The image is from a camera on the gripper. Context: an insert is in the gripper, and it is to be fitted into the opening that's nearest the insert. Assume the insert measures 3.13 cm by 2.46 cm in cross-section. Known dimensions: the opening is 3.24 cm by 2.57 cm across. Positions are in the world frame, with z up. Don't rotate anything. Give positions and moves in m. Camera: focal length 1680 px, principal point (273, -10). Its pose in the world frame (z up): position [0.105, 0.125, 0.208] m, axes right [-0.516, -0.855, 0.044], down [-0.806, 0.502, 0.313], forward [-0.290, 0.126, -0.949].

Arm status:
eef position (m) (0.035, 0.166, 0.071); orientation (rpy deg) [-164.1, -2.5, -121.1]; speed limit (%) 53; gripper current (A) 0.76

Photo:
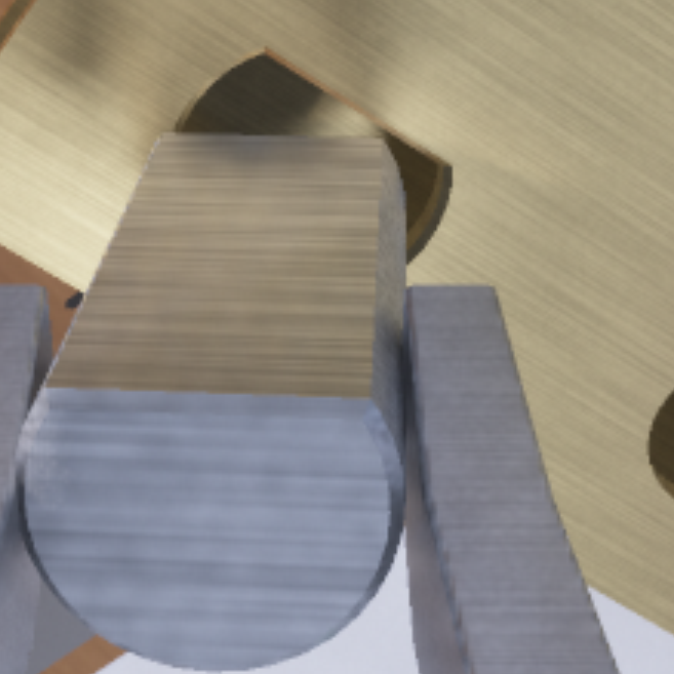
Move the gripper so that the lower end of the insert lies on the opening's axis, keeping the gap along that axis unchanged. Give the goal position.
(0.035, 0.161, 0.071)
